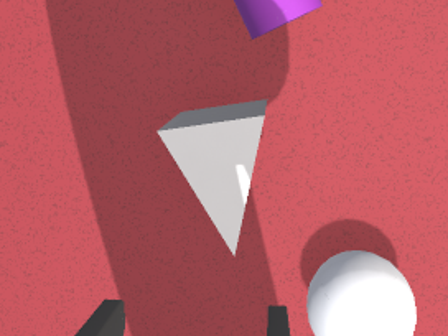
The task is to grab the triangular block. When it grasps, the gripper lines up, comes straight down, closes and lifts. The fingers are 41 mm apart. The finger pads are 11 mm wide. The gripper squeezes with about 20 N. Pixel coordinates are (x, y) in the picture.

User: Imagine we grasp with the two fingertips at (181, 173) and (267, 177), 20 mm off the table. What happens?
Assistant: It's held firmly, and lifts cleanly.
